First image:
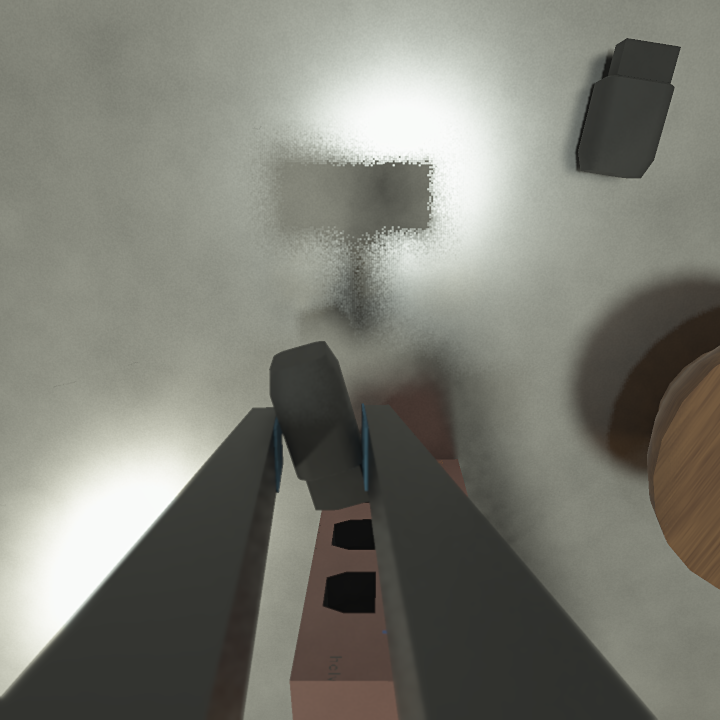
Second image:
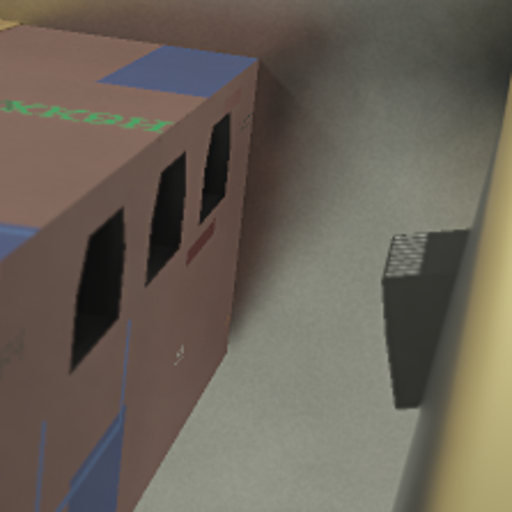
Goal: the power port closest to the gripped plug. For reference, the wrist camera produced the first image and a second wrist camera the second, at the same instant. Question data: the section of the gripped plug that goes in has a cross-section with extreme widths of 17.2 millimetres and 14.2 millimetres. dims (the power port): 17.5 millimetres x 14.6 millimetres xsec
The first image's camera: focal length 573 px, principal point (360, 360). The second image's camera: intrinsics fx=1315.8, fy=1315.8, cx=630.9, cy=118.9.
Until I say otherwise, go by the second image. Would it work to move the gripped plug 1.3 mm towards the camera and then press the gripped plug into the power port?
Not yet. That move goes the wrong way. Tilt the gripped plug's tail end 12 degrees down in the image and 5 degrees away from the camera, pivoting on its leading end. Roll it 6 degrees clockwise, as seen from its tail end. Move the gripped plug 1.3 mm away from the camera. Then guide it straight in.
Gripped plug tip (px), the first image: (342, 492)
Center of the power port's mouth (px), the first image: (350, 591)
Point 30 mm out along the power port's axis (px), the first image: (345, 497)
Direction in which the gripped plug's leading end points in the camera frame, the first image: [0.26, 0.92, 0.28]
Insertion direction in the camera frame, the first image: [0.03, 0.96, 0.29]
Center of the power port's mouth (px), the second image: (101, 283)
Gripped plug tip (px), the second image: (394, 315)
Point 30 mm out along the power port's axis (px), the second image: (376, 317)
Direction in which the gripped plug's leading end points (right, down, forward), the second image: [-0.99, 0.09, -0.05]
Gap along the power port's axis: 32.0 mm
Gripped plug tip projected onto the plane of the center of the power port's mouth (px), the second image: (98, 278)
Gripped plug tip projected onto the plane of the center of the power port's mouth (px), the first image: (346, 593)
